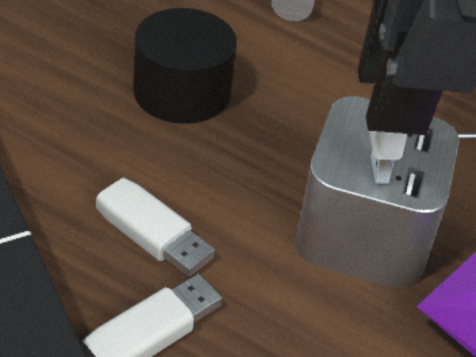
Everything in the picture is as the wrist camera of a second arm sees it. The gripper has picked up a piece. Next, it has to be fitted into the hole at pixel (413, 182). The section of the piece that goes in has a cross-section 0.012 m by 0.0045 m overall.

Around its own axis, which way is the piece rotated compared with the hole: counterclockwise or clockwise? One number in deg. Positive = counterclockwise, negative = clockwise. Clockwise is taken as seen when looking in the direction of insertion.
18
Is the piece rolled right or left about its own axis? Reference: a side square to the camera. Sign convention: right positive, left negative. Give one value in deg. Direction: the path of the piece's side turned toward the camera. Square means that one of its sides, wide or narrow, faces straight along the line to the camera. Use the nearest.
16
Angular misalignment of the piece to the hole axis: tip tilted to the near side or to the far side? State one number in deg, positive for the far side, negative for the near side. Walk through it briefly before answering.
Tip at (379, 170)
10 mm back along its center line: (384, 148)
If it were straight, that would be at (385, 147)
The difference has a component of 0.7 px to the near side
At about 2.14 px/mm, that's 0.7 / 2.14 = 0.3 mm
Its back end leans asin(0.3 / 10) = 2° that way, so its tip points to the far side
Answer: 2
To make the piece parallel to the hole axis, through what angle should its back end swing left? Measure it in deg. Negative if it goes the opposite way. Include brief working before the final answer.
Tip at (379, 170)
10 mm back along its center line: (384, 148)
If it were straight, that would be at (385, 147)
The difference has a component of 1.0 px left
At about 3.15 px/mm, that's 1.0 / 3.15 = 0.3 mm
Its back end leans asin(0.3 / 10) = 2° that way, so its tip points right
Answer: -2
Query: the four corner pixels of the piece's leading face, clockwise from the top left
(370, 156), (384, 156), (388, 183), (375, 183)
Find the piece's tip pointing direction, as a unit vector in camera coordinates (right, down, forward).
[-0.14, 0.74, 0.65]
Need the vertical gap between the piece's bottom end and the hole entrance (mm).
1.6 mm
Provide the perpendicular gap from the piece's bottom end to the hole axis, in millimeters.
11.8 mm
